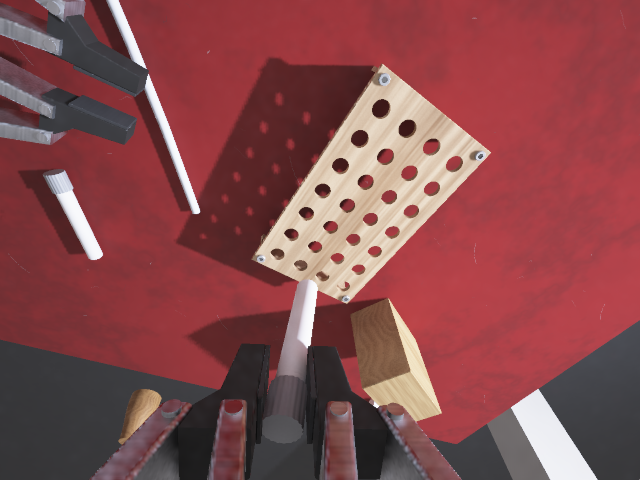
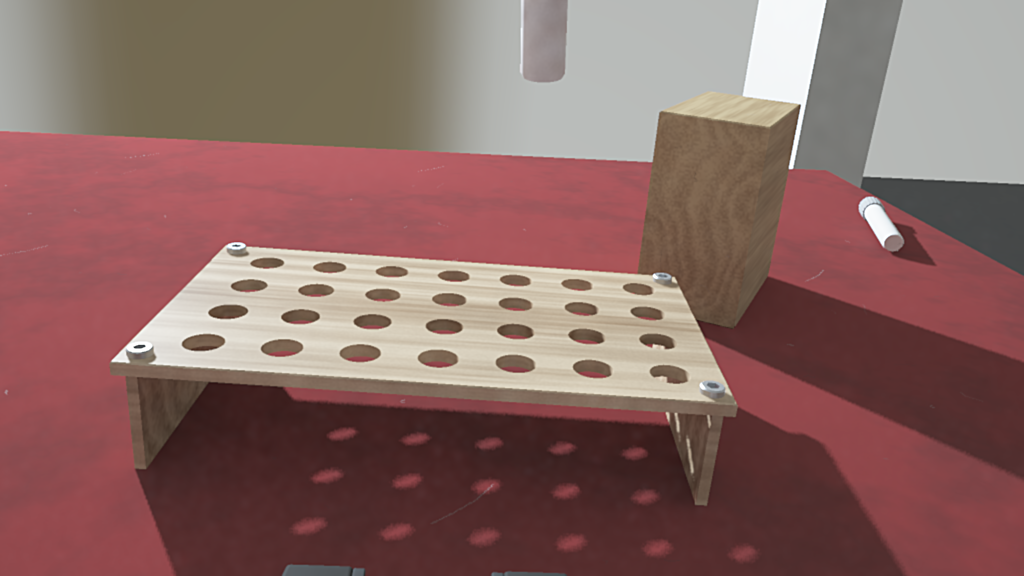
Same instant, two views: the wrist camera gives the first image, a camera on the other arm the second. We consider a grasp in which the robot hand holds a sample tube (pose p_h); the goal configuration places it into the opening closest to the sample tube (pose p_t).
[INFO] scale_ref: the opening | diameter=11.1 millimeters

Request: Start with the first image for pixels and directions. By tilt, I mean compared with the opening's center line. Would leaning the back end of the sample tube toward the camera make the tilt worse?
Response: Yes

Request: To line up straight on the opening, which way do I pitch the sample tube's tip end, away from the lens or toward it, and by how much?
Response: Toward the lens, 8°

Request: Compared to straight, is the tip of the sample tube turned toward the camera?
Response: No

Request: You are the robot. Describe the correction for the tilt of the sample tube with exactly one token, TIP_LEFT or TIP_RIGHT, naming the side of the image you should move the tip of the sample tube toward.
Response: TIP_LEFT

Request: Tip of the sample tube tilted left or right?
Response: Right

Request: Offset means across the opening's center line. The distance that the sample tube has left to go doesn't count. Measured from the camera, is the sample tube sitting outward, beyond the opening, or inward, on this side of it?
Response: Outward

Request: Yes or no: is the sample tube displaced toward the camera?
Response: No
